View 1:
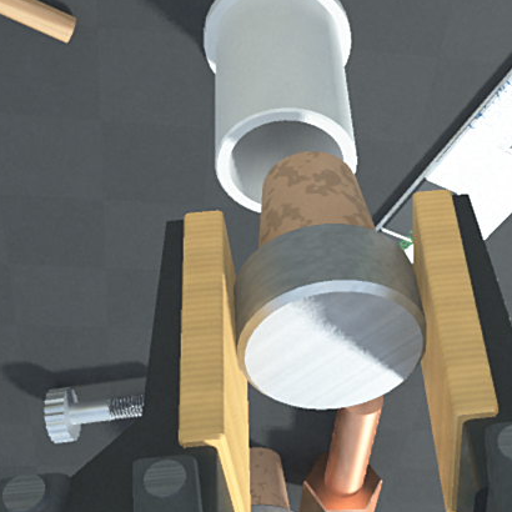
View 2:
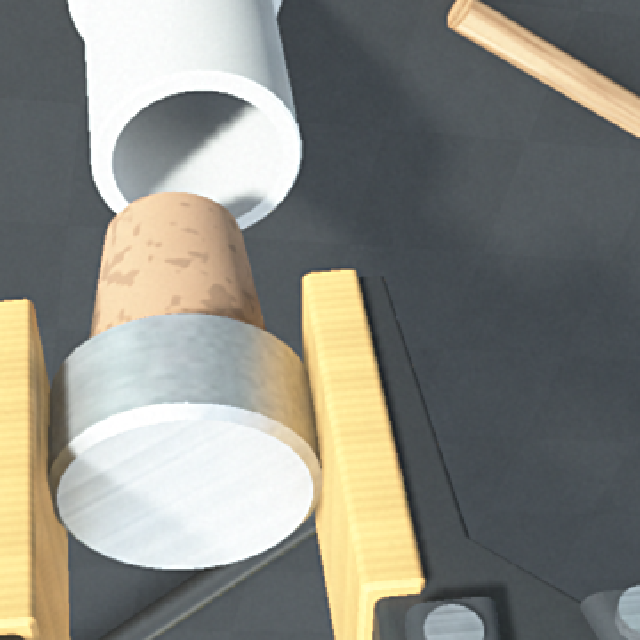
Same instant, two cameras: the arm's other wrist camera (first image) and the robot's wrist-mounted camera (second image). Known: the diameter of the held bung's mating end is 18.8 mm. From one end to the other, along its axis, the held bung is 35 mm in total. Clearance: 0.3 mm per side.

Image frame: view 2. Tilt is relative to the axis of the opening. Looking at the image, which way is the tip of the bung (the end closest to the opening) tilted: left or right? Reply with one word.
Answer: right

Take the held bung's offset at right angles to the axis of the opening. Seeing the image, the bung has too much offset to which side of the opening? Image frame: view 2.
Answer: The left

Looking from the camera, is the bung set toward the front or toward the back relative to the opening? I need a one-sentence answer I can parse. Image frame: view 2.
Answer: It is set toward the back.

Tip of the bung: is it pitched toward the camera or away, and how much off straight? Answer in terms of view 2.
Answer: Toward, 2°

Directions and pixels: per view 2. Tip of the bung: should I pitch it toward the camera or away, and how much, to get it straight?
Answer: Away, 2°

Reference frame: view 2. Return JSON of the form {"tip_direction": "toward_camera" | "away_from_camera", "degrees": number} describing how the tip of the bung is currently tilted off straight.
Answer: {"tip_direction": "toward_camera", "degrees": 2}
